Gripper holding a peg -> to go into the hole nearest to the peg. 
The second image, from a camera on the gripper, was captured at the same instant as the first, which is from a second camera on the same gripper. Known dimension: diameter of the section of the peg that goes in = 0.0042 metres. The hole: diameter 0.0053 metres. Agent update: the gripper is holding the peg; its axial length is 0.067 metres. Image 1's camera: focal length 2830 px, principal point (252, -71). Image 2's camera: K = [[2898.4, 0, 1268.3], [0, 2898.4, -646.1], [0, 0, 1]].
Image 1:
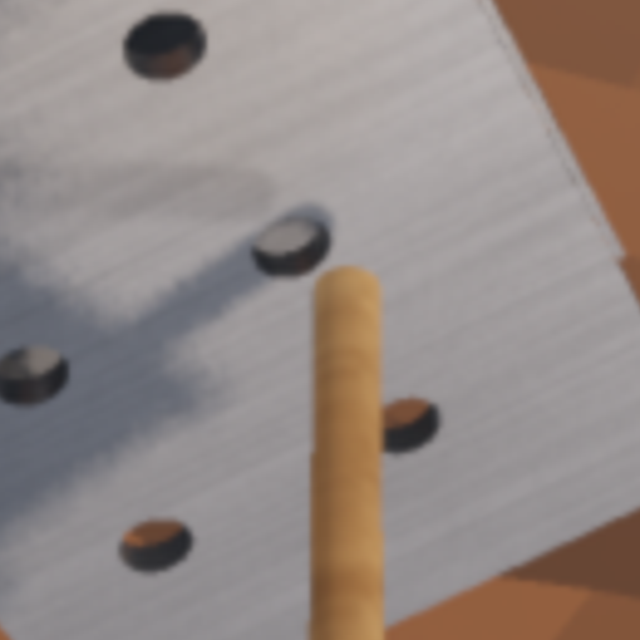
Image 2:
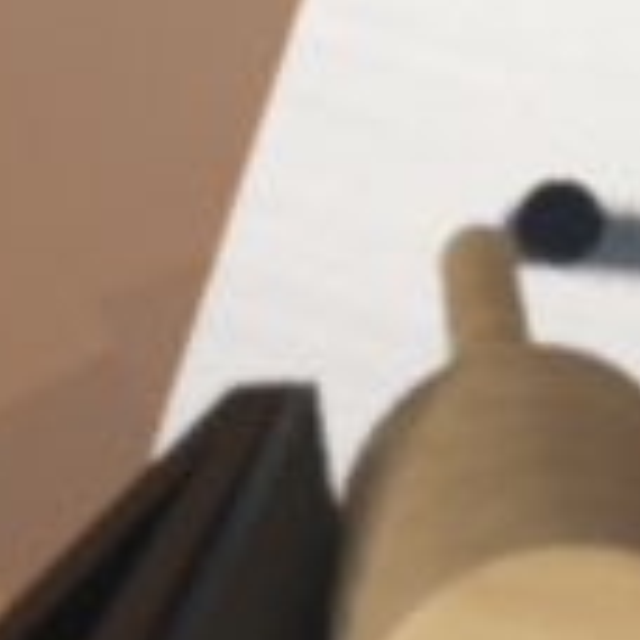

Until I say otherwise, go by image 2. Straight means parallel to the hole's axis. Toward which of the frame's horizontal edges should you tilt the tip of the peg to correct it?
Toward the bottom edge

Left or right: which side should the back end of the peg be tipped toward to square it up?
Left

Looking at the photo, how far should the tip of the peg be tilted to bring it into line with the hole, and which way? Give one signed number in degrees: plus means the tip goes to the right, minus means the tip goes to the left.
15°

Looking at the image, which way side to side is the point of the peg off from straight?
Left

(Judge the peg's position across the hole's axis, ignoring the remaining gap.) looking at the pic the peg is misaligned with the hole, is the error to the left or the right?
to the left

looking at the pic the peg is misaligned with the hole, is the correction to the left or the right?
to the right
